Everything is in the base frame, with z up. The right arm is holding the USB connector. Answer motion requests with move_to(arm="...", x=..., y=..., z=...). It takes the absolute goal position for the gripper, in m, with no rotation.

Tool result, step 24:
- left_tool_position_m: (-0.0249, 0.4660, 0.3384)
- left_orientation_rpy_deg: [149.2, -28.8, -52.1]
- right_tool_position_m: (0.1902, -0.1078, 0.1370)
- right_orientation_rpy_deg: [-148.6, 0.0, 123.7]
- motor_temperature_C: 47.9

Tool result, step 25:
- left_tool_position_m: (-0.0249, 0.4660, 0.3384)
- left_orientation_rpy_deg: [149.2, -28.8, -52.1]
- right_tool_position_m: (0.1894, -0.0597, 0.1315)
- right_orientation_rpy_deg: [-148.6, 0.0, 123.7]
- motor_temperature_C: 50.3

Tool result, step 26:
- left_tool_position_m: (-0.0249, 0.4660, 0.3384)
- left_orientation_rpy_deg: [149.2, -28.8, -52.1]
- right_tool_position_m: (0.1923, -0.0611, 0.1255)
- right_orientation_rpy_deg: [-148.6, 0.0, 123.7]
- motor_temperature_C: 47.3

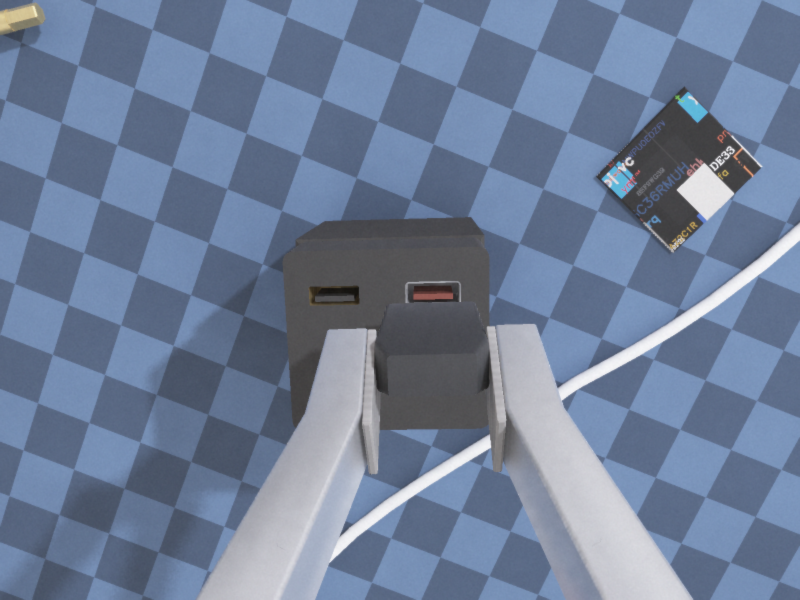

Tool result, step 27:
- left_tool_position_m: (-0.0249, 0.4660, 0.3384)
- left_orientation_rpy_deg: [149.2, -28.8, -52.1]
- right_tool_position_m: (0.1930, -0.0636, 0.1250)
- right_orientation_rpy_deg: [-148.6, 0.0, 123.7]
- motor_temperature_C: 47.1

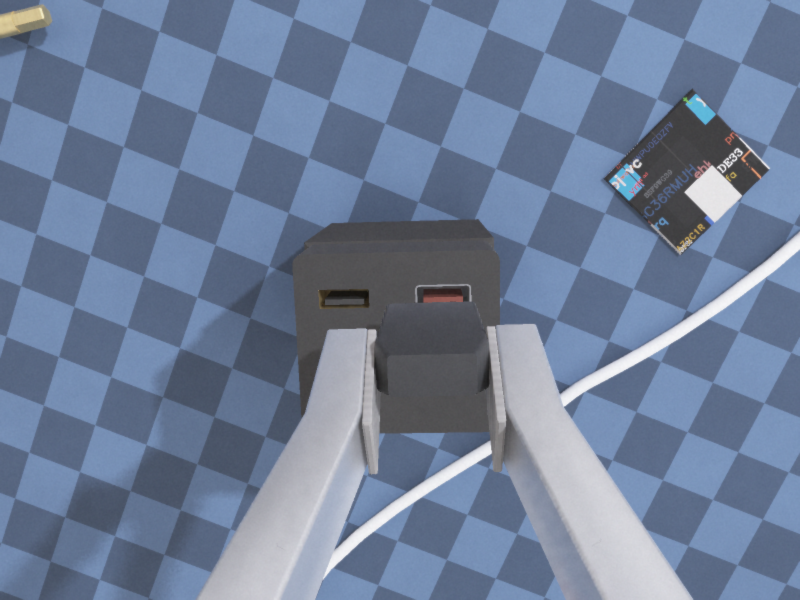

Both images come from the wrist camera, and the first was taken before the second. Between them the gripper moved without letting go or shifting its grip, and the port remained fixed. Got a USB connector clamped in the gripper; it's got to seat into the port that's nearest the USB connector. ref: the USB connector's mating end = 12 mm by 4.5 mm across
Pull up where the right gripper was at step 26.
(0.1923, -0.0611, 0.1255)
